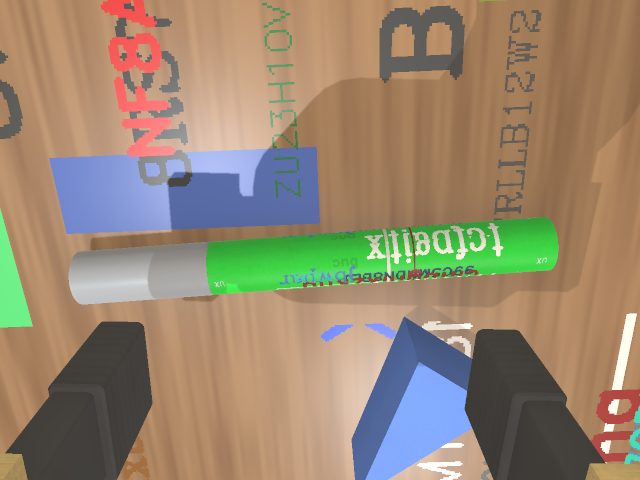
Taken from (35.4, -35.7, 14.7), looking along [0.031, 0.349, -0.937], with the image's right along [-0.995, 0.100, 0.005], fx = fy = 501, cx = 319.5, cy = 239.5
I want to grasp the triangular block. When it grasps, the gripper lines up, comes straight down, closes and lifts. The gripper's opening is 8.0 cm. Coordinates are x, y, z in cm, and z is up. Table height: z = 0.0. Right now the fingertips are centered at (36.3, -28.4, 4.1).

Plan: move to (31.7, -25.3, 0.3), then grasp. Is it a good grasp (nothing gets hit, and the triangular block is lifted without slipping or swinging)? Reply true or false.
true

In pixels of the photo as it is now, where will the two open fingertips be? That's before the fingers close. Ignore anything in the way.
(338, 365) and (573, 369)
